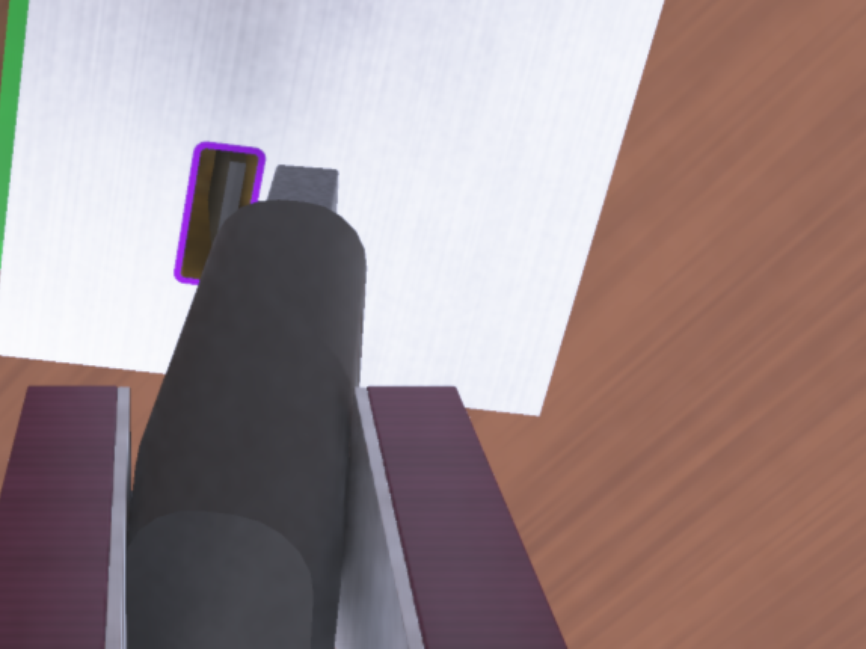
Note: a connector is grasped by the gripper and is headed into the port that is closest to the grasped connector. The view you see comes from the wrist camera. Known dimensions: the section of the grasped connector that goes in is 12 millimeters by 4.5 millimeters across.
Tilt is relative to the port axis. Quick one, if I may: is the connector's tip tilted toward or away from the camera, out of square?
Away
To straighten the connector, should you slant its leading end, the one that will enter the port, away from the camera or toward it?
toward
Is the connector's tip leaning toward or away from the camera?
It's leaning away from the camera.
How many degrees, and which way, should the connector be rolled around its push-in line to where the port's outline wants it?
8° clockwise.
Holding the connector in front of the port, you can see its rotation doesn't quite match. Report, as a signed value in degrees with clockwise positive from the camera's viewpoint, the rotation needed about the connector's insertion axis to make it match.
+8 degrees
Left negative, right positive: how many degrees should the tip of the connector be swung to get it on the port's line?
-10°
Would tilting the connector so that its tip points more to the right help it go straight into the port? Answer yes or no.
no
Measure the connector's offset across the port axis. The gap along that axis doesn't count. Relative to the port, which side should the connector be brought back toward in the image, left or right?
Left
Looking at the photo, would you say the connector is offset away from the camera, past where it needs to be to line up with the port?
No
